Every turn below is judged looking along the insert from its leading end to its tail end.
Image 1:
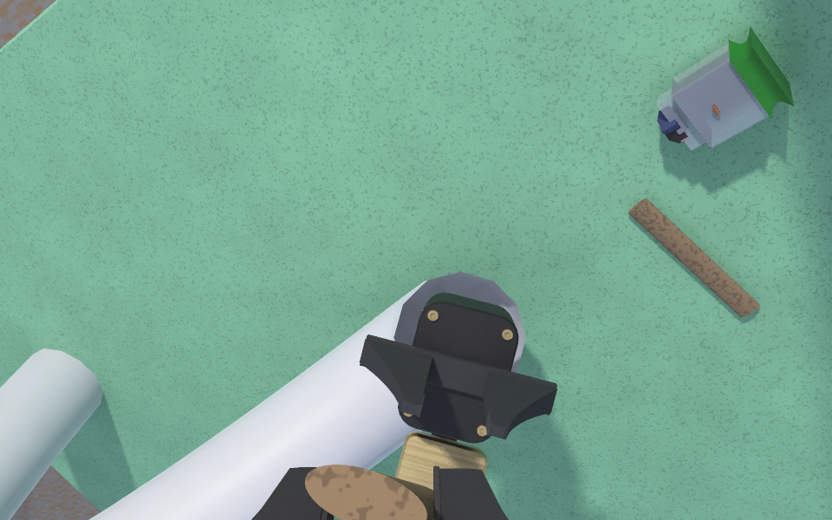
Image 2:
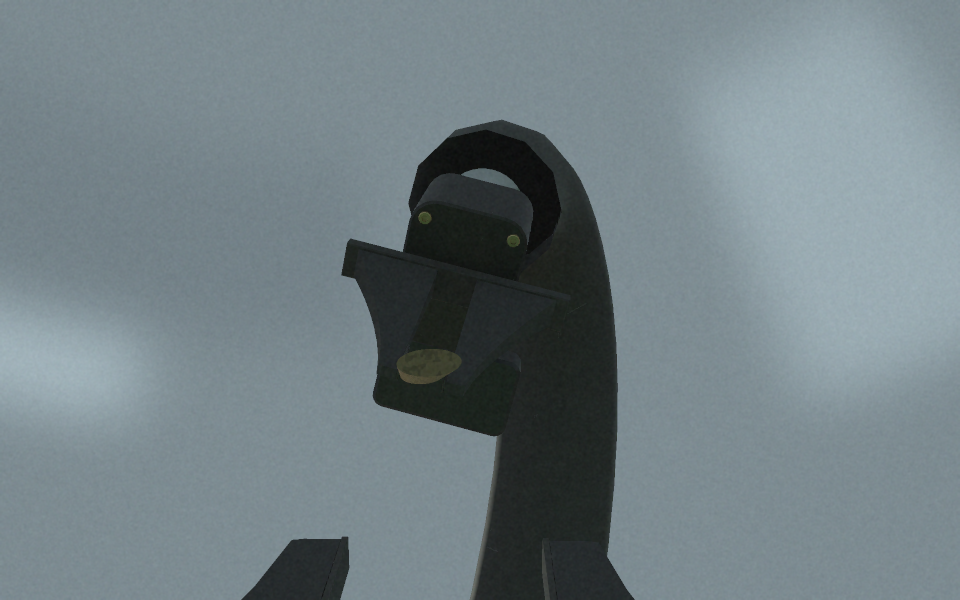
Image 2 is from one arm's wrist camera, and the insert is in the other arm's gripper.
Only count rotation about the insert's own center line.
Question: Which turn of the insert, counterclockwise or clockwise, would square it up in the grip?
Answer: clockwise
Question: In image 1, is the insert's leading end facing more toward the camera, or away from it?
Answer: away
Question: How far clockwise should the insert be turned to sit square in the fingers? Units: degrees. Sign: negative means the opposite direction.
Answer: 18
